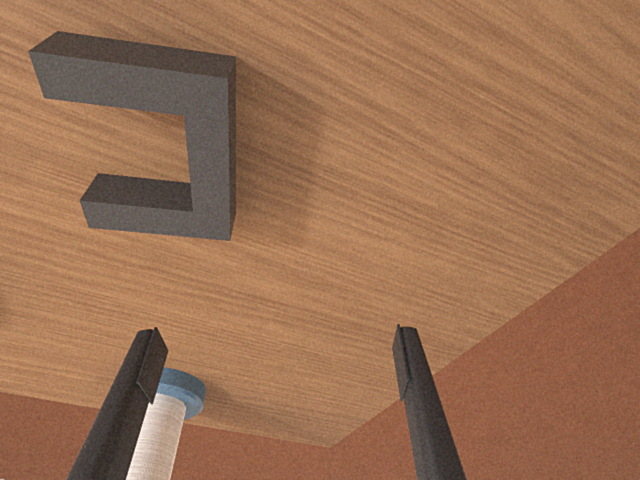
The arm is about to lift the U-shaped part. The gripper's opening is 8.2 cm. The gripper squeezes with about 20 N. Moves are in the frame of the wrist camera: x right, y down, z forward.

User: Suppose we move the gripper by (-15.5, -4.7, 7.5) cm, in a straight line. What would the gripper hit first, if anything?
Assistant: Nothing
